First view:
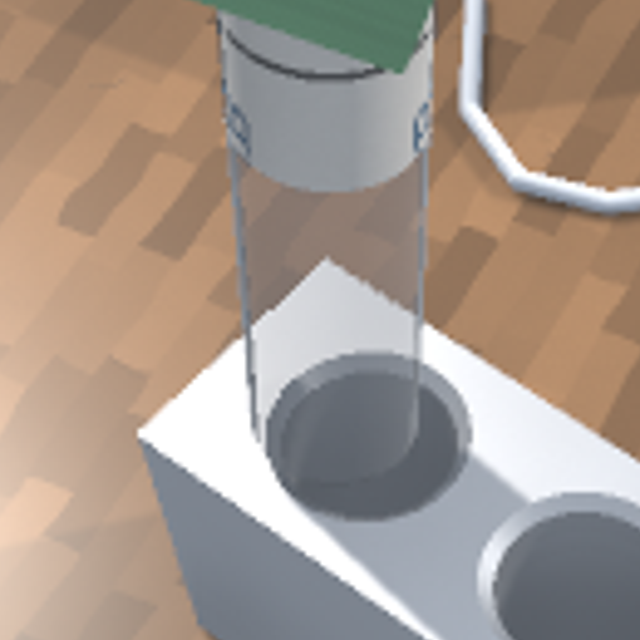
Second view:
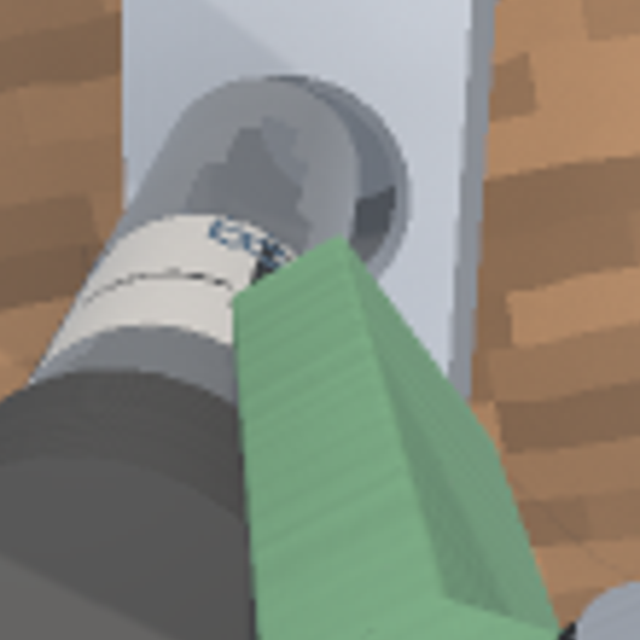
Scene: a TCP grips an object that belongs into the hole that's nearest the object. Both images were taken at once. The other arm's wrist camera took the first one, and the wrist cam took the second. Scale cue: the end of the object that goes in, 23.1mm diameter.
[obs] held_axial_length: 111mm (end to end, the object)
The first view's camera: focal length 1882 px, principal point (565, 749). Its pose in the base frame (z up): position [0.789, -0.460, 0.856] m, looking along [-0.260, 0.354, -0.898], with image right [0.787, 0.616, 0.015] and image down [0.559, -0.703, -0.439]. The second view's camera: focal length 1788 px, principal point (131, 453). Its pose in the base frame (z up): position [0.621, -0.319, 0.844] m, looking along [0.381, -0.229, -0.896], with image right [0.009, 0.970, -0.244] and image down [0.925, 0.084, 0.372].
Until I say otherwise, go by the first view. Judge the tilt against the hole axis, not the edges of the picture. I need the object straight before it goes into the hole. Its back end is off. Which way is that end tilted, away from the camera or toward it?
Away from the camera.

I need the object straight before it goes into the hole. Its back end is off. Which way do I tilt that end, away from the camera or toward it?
Toward the camera.

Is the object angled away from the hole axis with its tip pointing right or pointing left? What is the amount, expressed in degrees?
5 deg left

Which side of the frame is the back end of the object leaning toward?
Right

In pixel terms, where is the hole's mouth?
(368, 435)

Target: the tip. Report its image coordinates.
(334, 421)

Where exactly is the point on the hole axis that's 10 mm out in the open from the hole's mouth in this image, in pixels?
(362, 391)

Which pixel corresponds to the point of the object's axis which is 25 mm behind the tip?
(332, 298)

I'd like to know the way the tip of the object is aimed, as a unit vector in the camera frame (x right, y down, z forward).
[-0.09, 0.48, 0.87]

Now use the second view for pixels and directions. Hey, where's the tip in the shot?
(260, 174)

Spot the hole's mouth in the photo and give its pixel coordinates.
(287, 197)

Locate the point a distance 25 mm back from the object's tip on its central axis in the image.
(237, 239)

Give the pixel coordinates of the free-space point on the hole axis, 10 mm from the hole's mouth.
(273, 219)

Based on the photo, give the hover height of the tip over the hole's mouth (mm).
3.2

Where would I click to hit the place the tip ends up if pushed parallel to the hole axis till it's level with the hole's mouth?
(264, 168)

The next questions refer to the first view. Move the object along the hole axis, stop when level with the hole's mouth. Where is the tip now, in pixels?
(336, 435)

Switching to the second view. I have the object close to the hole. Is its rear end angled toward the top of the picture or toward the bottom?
Bottom

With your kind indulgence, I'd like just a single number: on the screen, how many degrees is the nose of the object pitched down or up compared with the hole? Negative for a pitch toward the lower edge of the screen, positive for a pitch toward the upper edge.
+2°
